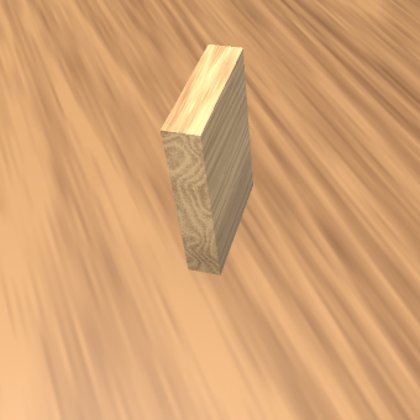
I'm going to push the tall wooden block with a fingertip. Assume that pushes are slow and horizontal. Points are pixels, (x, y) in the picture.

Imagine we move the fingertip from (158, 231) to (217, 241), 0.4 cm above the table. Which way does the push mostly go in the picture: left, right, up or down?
right

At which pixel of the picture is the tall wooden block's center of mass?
(214, 162)

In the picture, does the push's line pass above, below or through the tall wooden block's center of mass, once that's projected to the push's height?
Below it

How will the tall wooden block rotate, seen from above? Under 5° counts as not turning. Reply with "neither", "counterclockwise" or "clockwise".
counterclockwise
